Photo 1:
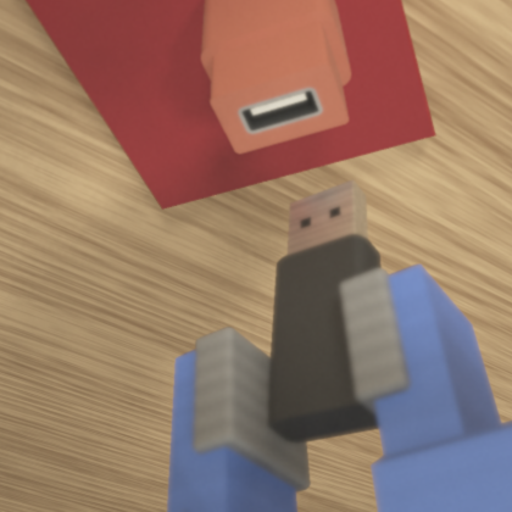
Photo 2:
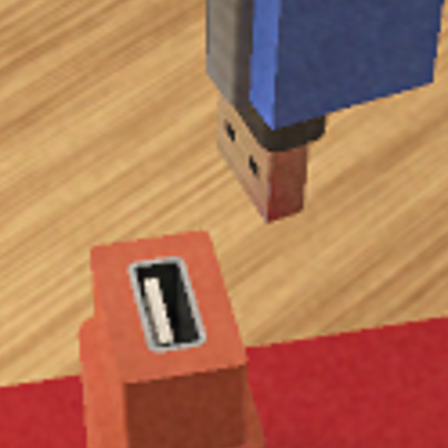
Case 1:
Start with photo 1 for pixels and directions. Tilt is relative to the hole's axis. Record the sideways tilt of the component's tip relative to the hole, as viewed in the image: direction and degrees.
Right, 6°

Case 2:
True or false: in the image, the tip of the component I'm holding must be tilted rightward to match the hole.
False

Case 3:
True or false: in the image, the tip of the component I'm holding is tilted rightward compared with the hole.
True

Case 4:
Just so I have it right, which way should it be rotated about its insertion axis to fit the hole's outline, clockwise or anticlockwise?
Clockwise

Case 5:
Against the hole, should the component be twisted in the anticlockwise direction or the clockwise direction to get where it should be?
clockwise

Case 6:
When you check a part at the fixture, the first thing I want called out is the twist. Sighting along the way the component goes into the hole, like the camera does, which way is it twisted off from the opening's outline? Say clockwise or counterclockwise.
counterclockwise

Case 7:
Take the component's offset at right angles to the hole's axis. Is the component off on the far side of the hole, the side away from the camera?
Yes

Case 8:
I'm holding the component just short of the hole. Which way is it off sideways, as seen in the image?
Right.

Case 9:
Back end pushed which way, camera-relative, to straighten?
Toward the camera.

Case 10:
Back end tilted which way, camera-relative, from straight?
Away from the camera.

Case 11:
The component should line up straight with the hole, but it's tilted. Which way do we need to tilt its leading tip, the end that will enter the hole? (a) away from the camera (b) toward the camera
a
